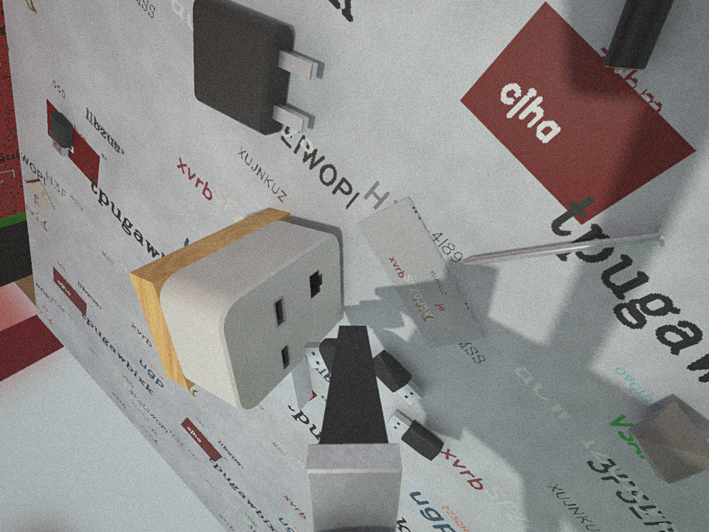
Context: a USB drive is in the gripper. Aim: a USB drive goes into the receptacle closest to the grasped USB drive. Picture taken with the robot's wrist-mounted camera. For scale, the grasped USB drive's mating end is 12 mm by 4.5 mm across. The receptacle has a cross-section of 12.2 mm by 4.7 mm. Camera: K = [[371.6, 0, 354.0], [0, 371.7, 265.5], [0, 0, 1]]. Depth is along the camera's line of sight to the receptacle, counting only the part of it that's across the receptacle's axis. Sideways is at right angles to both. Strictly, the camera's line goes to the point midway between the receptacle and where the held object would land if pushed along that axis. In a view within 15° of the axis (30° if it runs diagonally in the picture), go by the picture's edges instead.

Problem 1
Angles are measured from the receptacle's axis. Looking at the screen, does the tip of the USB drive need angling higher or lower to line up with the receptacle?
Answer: Higher

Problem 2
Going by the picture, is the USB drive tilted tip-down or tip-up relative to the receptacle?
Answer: tip-down

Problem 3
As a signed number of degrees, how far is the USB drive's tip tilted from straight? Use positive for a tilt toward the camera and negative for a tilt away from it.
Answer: -18.9°

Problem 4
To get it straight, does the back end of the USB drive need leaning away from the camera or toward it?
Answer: Away from the camera

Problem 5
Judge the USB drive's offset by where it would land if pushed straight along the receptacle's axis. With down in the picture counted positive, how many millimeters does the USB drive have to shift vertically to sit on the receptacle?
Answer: 5.4 mm

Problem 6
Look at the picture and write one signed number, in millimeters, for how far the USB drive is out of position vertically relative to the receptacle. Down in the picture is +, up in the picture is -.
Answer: -5.4 mm

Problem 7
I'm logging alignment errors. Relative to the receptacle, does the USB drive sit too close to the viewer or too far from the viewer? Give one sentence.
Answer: It sits too far from the viewer.
